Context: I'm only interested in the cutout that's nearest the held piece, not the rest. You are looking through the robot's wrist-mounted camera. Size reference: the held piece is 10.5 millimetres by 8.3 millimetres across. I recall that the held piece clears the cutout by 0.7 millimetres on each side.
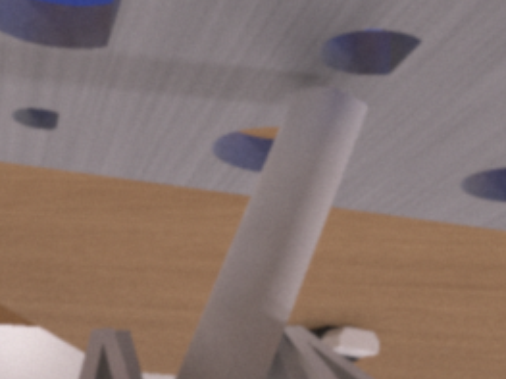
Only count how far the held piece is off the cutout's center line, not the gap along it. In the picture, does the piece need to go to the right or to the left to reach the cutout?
It needs to go to the right.

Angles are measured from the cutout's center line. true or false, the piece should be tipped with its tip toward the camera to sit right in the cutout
true

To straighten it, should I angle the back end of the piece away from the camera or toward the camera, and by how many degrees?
Away from the camera, 16 degrees

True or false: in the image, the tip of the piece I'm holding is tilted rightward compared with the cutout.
True

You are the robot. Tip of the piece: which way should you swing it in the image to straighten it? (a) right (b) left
b

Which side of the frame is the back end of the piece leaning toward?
Left

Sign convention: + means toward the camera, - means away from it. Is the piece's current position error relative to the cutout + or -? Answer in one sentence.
The error is -.

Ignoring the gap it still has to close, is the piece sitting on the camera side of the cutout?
No
